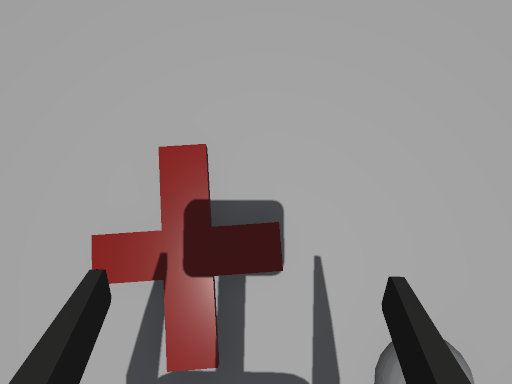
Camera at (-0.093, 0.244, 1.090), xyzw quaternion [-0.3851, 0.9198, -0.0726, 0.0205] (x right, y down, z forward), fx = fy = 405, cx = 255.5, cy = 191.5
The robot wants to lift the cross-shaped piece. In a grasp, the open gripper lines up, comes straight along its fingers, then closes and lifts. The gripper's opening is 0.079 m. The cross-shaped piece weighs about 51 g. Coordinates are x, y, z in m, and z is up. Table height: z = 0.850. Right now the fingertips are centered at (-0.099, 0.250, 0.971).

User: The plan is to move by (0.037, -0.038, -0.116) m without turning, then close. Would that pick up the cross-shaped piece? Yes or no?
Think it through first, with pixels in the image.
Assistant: Open fingertips: (183, 176) and (317, 180)
Their height above the table: 0.005 m
Way in: a finger hits the cross-shaped piece at (176, 193).
Answer: No

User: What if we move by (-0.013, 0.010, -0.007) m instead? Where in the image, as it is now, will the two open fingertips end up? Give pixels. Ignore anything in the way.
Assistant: (120, 338) and (387, 344)

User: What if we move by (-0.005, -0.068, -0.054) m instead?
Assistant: (276, 168) and (457, 173)
